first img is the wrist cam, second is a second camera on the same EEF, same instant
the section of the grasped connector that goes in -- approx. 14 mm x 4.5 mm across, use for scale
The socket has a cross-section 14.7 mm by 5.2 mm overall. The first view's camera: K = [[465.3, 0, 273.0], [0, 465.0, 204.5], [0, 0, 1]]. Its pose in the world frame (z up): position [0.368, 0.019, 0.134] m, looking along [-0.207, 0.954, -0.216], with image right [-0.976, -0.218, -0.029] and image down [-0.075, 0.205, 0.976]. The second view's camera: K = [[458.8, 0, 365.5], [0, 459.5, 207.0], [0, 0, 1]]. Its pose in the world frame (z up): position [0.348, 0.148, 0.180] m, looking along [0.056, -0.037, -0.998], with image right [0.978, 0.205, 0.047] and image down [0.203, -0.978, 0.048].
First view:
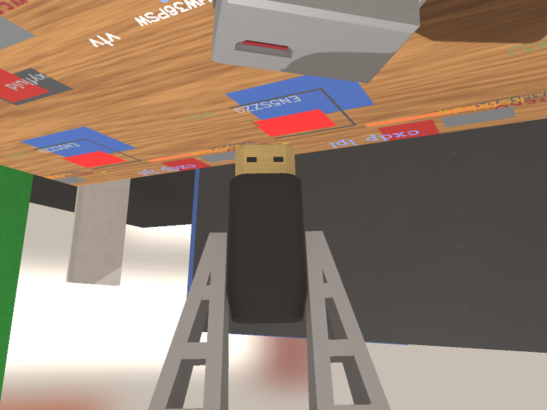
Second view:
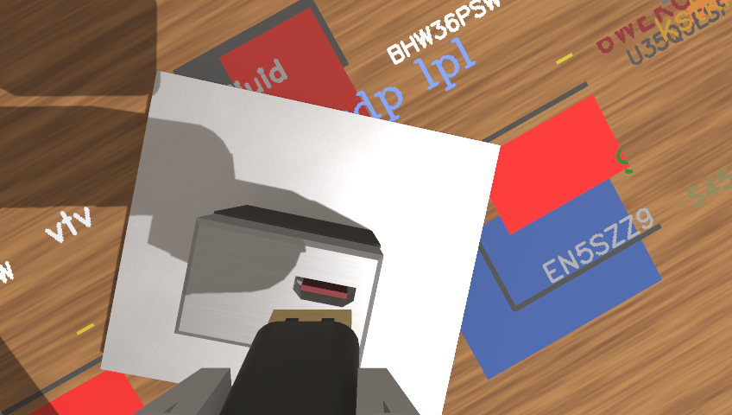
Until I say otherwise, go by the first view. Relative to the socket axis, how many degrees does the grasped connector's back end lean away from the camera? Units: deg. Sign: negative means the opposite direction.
-11
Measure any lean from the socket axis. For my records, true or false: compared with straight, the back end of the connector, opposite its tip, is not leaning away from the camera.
True
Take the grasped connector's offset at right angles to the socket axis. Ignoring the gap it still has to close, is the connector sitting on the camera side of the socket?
No
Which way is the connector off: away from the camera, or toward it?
away
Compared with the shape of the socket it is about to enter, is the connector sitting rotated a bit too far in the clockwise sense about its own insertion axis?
No
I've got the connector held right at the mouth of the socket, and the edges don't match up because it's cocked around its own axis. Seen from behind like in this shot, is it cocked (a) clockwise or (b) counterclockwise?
b
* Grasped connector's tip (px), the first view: (264, 148)
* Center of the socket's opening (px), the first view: (265, 48)
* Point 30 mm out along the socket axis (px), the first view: (260, 164)
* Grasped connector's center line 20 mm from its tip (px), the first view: (266, 226)
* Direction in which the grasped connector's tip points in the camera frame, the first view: [-0.02, -0.92, 0.40]
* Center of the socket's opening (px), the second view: (323, 292)
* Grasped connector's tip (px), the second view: (313, 320)
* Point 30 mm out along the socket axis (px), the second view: (316, 333)
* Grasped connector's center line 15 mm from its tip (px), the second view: (301, 367)
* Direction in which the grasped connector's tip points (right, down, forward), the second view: [0.00, -0.24, 0.97]
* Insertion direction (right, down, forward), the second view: [-0.05, -0.05, 1.00]
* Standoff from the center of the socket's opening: 26 mm
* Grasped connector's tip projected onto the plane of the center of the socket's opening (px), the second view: (320, 288)
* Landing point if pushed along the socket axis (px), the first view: (268, 51)
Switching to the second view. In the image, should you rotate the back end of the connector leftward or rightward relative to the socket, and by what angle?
Rightward, 3°
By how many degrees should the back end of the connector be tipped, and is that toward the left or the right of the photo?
3°, toward the right.
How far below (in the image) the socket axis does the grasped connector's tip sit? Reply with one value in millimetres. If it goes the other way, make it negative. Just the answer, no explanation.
-1
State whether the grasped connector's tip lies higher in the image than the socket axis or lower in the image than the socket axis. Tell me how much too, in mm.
1 mm higher
